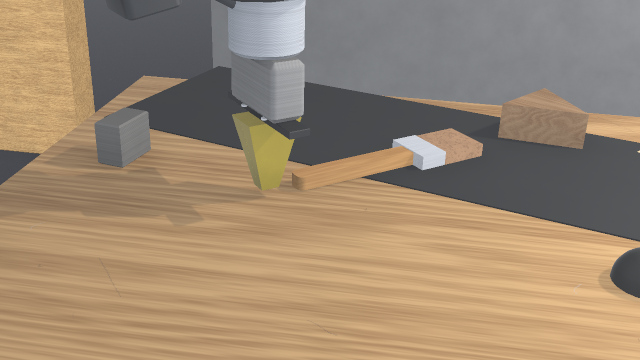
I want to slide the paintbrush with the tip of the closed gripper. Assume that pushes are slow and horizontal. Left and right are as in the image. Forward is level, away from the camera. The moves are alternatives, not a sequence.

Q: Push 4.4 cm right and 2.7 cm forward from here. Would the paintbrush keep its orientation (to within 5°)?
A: Yes.

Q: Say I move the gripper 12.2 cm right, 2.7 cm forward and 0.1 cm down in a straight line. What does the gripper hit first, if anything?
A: The paintbrush

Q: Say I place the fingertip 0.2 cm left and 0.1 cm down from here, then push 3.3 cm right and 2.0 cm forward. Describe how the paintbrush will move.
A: It slides along with almost no turn.

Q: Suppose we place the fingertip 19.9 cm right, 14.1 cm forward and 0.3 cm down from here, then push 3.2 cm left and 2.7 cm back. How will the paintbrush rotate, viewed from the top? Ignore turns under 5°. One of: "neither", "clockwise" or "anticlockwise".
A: neither

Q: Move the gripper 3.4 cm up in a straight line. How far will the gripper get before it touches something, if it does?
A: All the way

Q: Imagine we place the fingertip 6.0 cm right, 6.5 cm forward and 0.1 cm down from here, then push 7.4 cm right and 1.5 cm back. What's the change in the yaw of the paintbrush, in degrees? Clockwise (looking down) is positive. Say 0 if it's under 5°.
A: -35
